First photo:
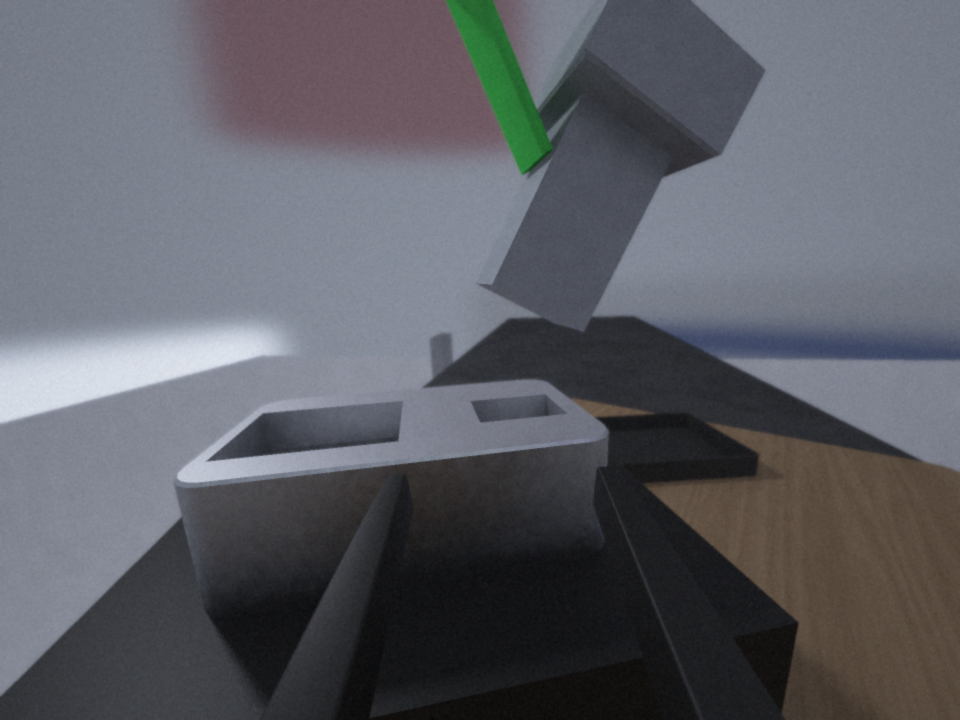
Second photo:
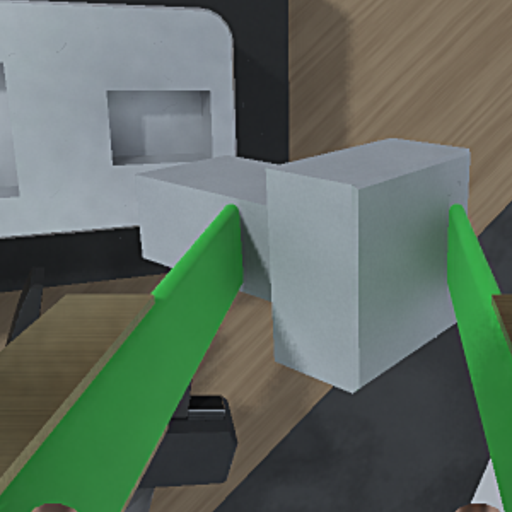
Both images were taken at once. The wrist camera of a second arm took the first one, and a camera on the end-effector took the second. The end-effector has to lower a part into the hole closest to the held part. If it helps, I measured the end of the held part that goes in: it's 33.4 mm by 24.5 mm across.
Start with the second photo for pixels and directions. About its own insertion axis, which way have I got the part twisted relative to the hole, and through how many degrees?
Counterclockwise, through 2 degrees.
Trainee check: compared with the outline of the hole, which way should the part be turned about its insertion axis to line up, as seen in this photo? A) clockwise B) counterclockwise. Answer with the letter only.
A
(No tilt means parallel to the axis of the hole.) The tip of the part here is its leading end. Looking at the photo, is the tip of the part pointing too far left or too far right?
It's pointing too far left.
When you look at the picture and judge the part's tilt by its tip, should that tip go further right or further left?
The tip should go further right.
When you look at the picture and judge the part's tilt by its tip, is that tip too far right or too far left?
The tip is too far left.
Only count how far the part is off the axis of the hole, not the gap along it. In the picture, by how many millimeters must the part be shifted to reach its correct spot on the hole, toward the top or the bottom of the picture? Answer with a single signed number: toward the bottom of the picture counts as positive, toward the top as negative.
-17 mm
